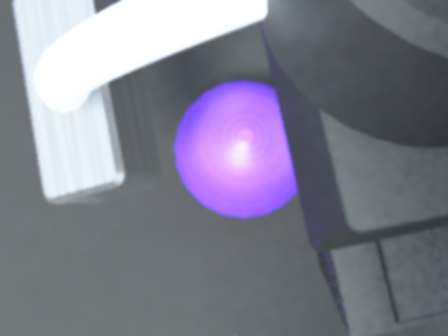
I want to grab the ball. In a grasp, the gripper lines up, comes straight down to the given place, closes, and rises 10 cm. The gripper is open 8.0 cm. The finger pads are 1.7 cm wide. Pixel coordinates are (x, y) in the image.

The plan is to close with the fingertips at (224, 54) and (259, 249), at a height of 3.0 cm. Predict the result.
It's held firmly, and lifts cleanly.
